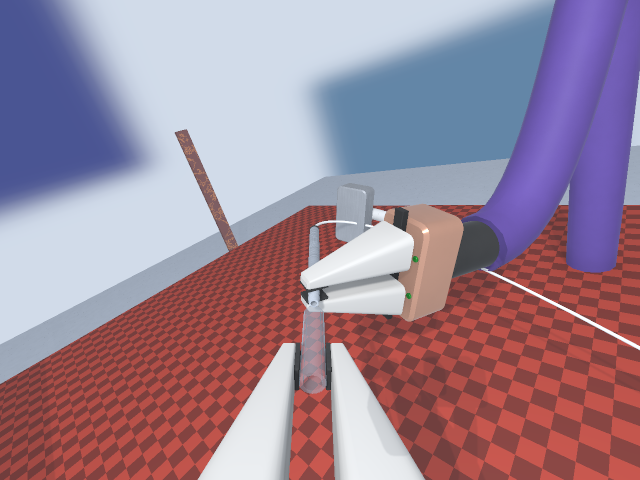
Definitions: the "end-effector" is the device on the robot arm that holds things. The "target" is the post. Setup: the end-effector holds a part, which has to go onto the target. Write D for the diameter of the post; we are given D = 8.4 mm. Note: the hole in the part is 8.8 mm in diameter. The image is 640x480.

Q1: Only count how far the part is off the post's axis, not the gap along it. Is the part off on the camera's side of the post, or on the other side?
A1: the camera's side
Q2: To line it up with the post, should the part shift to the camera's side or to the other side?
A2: the other side
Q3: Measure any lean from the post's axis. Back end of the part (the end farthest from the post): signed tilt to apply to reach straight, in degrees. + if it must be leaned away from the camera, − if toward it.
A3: 5.2°
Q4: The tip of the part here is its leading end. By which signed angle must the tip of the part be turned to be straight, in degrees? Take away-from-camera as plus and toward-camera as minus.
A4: -5.2°
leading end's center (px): [313, 314]
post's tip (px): [313, 303]
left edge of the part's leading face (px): [303, 314]
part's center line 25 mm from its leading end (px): [313, 341]
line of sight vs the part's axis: 34.6°
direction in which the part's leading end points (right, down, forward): [-0.01, -0.35, 0.94]
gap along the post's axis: 0.0170 m
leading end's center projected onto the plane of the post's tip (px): [313, 297]
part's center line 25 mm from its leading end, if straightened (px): [313, 344]
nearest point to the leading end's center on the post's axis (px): [313, 320]
